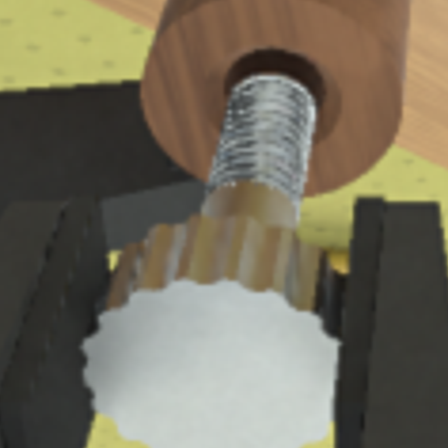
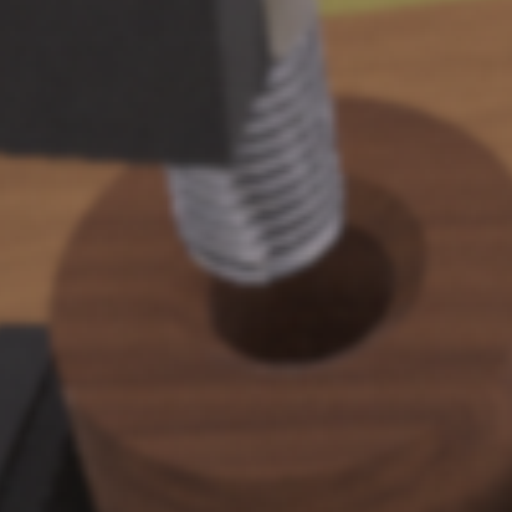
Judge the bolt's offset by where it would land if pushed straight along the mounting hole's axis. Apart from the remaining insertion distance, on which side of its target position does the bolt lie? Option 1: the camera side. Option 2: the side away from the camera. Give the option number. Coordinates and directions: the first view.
1

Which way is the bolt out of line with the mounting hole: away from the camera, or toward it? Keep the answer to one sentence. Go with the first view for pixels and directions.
It is out of line toward the camera.

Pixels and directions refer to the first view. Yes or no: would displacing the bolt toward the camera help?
No
